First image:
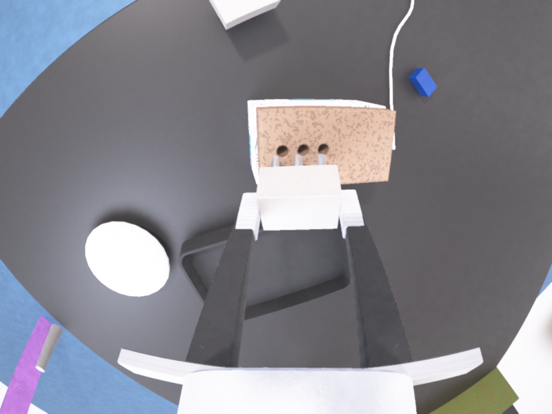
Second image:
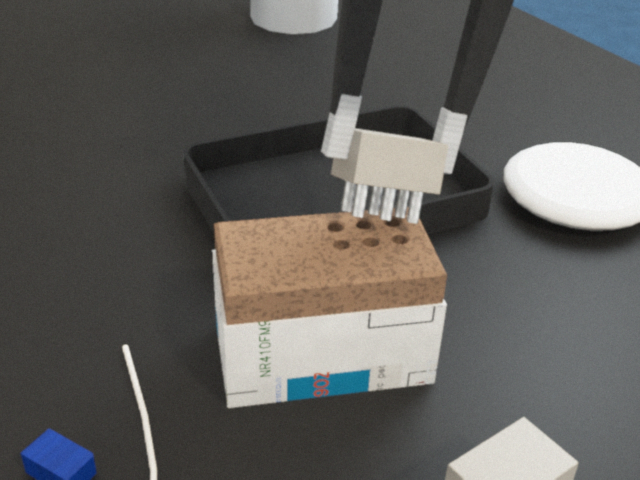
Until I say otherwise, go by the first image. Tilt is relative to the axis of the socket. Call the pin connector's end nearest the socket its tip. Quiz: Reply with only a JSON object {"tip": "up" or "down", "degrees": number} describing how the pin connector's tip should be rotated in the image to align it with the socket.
{"tip": "down", "degrees": 25}

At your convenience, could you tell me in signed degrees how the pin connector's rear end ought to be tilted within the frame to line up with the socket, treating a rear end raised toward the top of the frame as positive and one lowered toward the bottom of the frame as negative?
+25°

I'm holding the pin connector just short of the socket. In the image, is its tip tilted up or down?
Up

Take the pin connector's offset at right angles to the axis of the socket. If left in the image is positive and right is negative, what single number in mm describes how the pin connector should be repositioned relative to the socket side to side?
-5 mm

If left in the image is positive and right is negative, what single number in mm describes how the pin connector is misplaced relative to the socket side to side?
+5 mm

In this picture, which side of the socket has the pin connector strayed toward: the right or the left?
It has strayed toward the left.

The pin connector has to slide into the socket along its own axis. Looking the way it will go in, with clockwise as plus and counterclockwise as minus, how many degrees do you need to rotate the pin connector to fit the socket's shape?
+6°

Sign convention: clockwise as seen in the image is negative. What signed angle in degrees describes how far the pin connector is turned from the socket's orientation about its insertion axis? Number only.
6

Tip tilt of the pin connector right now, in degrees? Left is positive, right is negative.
-12°

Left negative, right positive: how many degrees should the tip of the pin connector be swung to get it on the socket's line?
-12°

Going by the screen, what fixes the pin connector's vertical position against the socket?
Bring it higher

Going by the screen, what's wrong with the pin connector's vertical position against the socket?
It's low

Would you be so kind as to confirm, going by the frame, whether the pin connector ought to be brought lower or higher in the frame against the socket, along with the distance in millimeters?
Higher, 1 mm
